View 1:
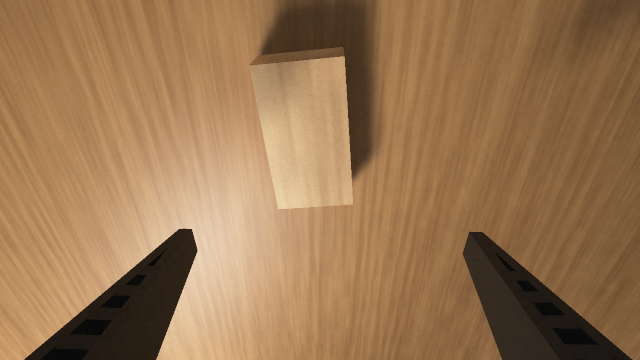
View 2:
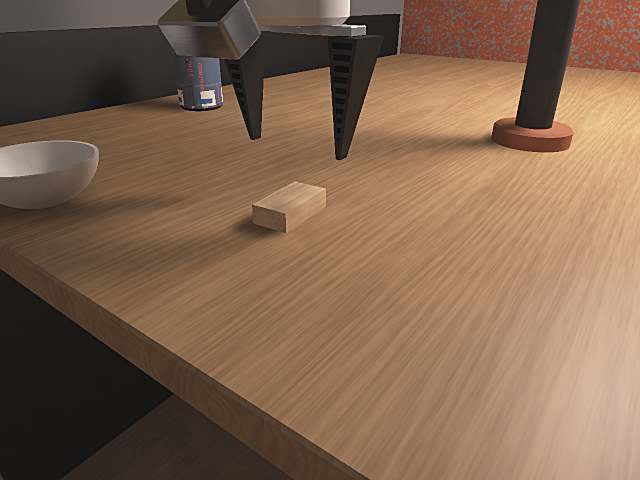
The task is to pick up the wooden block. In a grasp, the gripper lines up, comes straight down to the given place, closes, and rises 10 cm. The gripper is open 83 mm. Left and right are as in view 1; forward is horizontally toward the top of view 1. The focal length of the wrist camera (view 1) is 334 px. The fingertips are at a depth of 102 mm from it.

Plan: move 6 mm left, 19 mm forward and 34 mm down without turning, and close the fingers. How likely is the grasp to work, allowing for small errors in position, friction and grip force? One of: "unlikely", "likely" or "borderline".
borderline

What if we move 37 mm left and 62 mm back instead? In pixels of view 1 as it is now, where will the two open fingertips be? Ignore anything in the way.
(135, 352) and (337, 356)

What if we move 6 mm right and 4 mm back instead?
(216, 251) and (483, 254)
